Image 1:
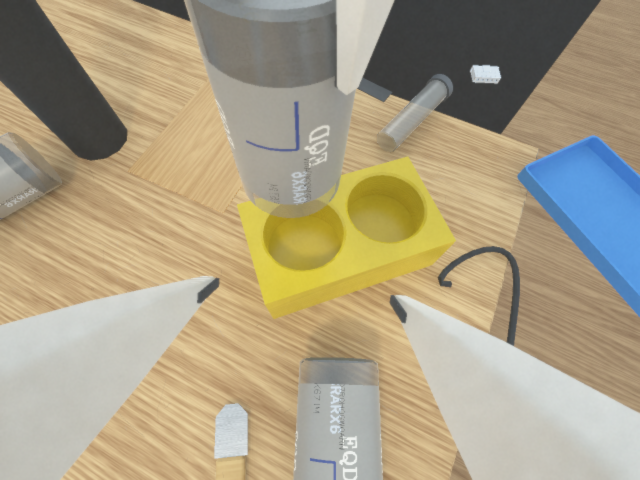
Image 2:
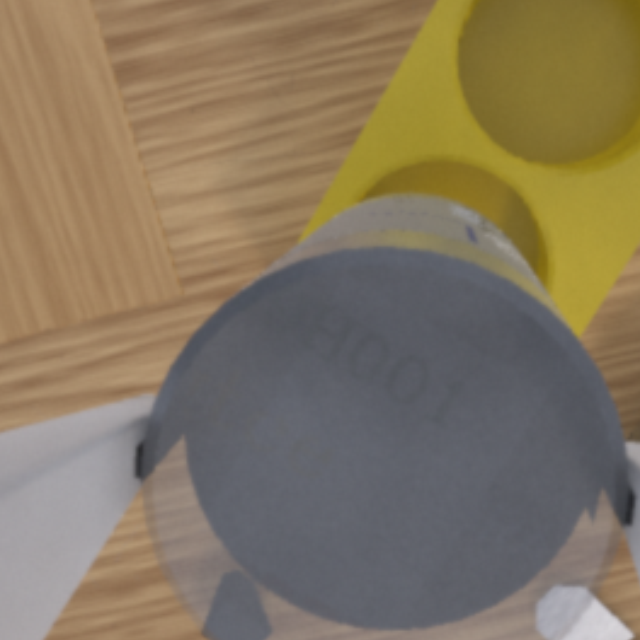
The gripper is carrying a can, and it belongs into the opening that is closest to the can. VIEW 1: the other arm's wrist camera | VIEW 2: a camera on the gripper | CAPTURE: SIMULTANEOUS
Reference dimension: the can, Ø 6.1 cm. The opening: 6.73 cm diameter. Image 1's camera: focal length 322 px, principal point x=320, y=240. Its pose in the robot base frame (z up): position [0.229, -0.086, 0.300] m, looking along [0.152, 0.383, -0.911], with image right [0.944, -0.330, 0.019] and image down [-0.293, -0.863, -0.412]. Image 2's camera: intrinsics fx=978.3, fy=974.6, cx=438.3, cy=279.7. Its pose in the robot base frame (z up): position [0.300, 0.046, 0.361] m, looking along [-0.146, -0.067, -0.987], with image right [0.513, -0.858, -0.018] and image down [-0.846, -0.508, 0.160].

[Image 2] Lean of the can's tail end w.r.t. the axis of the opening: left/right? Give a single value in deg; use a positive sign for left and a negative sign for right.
-1.1

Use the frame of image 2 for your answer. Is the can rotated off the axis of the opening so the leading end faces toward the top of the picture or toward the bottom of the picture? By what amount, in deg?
0.7° down

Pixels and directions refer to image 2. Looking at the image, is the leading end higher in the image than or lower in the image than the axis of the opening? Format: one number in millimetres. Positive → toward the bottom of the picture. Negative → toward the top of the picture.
1.4

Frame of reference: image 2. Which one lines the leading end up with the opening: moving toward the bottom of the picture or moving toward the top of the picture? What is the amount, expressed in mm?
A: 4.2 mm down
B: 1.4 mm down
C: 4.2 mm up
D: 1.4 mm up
D
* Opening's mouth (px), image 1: x=303, y=231
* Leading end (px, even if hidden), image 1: x=291, y=176
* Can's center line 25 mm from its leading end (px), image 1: x=289, y=150
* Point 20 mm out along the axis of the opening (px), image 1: x=302, y=219
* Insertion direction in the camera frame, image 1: [-0.02, 0.41, 0.91]
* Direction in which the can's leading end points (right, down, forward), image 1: [-0.04, 0.41, 0.91]
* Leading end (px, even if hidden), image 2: x=410, y=319
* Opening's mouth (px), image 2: x=440, y=268
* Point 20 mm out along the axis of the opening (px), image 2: x=439, y=278
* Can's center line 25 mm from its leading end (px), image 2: x=407, y=340
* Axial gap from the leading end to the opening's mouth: 72.4 mm
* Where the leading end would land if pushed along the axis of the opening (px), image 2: x=421, y=273
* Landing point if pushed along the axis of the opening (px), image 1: x=296, y=227

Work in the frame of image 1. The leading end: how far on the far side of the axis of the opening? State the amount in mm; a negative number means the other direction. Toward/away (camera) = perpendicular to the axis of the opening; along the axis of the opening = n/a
3.4

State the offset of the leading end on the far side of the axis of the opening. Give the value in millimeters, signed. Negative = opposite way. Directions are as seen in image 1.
3.4

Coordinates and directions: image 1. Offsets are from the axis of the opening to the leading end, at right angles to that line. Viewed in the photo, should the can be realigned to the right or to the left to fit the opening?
Right

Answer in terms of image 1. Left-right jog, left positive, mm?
-5.3 mm
